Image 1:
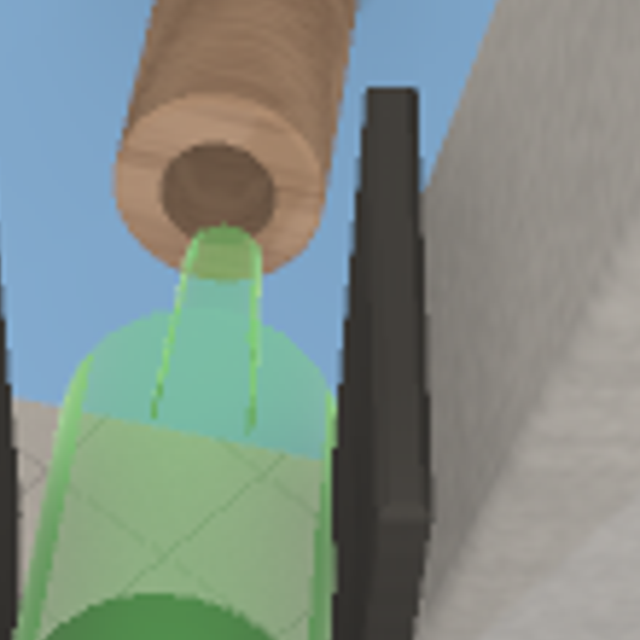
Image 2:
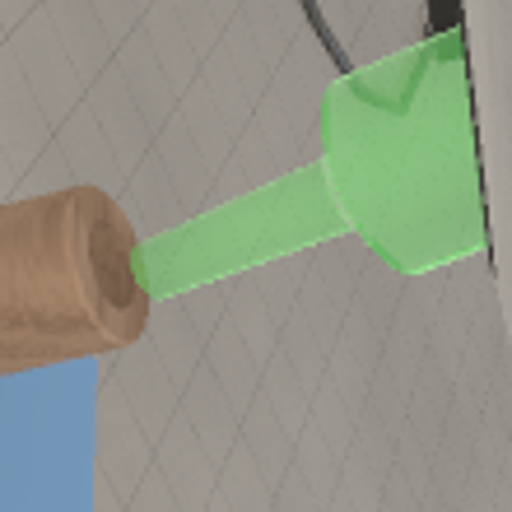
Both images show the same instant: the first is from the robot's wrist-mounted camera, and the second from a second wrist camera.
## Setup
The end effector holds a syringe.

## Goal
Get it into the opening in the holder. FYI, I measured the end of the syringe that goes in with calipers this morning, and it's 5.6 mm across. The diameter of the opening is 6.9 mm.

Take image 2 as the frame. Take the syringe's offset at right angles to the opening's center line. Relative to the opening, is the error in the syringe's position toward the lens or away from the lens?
Away from the lens

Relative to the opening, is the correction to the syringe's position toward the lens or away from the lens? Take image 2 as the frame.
Toward the lens

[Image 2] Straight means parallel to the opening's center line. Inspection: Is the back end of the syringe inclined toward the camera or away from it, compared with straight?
The back end is inclined 8° toward the camera.

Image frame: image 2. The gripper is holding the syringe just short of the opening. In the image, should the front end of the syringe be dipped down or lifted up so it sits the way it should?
up

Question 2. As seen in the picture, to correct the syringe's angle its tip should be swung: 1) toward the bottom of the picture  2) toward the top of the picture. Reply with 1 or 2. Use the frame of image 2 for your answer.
2

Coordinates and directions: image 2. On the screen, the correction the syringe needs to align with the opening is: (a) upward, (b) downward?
(a) upward
